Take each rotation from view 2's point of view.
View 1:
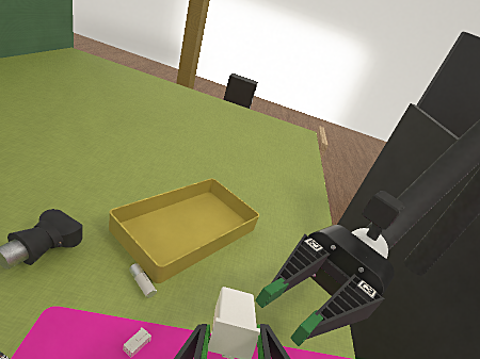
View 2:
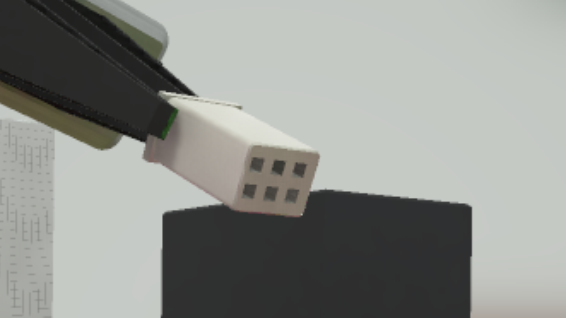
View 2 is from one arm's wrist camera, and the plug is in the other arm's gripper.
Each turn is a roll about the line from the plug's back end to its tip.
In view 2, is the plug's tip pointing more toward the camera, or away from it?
toward

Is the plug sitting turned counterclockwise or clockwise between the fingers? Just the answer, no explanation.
counterclockwise

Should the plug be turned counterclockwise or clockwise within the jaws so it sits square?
clockwise
